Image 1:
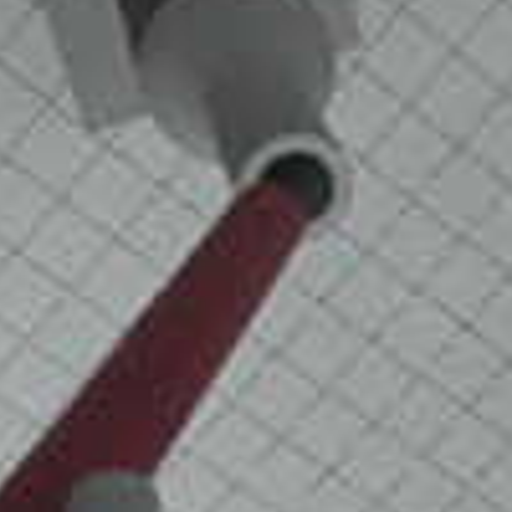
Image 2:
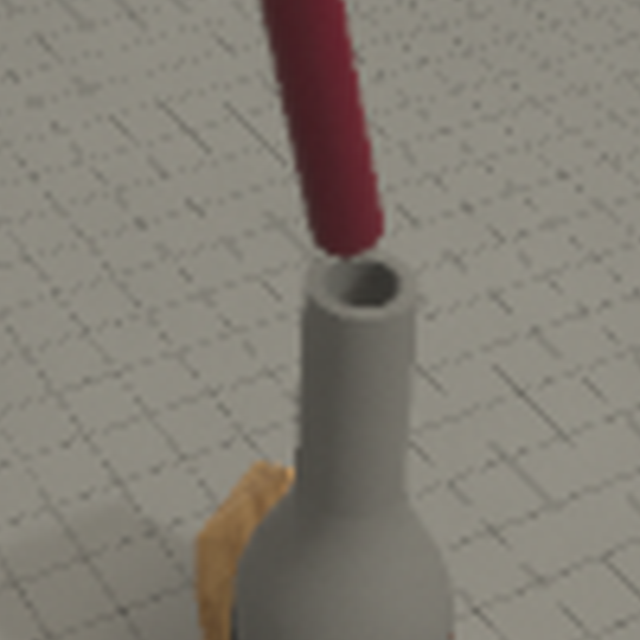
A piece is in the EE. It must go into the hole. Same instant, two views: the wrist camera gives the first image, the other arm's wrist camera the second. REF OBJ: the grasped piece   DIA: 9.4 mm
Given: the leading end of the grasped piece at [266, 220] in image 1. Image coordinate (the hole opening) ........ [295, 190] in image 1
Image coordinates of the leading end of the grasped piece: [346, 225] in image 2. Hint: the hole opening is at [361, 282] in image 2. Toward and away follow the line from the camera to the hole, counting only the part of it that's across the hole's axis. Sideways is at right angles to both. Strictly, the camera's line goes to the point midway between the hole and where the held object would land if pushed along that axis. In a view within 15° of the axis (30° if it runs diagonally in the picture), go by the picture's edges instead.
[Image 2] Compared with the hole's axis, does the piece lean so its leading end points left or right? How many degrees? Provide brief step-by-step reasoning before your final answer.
Leading end at [346, 225]
30 mm back along its center line: [314, 65]
If it were straight, that would be at [358, 11]
The difference has a component of 39.9 px left
At about 8.61 px/mm, that's 39.9 / 8.61 = 4.6 mm
Its rear end leans asin(4.6 / 30) = 9° that way, so its leading end points right
=> 9 deg right
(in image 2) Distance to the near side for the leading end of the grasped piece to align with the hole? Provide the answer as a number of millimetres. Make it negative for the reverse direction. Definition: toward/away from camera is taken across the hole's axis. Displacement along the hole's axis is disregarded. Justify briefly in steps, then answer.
Image 2: leading end at [346, 225], hole at [361, 282]
Image 1: leading end at [266, 220], hole at [295, 190]
Let g be the gap along the axis, d the offset away from image 2's camera, and s the offset to the right in image 2
s ≈ -2.3 mm
In image 2 it looks 6.5 mm out along the axis: 0.8 g + 0.6 d = 6.5
In image 1 it looks -4.5 mm across the axis (right is positive): 0.99 d - 0.17 s = -4.5
Solving: g = 11.8 mm, d = -4.9 mm
=> -4.9
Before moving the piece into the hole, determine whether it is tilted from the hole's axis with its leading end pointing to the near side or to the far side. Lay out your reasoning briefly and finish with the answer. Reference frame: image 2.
If it were straight, the piece would be seen about 55° from end-on
It's seen about 37° from end-on
Its rear end leans 55 - 37 = 18° to the near side, so its leading end points to the far side
=> far side
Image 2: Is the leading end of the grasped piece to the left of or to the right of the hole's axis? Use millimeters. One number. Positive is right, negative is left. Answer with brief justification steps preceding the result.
Leading end at [346, 225], hole at [361, 282]
Gap along the axis ≈ 11.8 mm
Pushed straight in, it lands at [342, 305]
Its miss has a component of 18.0 px left
Scale that way ≈ 7.98 px/mm
Offset = 18.0 / 7.98 = 2.3 mm
=> -2.3
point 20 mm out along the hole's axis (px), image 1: [324, 252]
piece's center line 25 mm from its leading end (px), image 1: [216, 292]
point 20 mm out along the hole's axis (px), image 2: [369, 147]
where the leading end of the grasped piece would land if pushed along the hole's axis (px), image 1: [252, 185]
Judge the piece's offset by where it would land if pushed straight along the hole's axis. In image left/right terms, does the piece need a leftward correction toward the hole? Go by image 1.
No
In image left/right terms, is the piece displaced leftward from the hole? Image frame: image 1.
Yes
